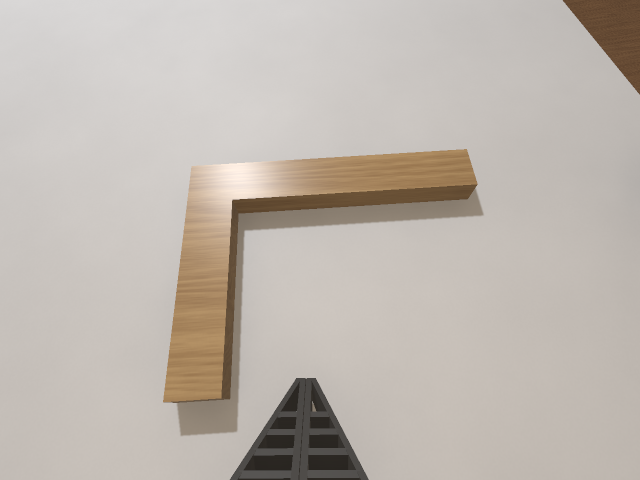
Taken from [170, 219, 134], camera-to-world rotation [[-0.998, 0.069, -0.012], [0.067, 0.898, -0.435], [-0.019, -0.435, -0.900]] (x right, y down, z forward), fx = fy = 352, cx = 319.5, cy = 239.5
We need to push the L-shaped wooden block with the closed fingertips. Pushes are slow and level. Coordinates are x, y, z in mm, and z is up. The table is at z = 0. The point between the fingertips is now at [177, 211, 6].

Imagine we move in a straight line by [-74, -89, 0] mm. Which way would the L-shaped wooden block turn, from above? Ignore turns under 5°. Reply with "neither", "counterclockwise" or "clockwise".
counterclockwise

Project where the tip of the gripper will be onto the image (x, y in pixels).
[461, 161]

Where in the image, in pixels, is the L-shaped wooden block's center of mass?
[287, 221]

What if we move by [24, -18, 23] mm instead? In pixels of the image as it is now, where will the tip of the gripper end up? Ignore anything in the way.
[220, 322]
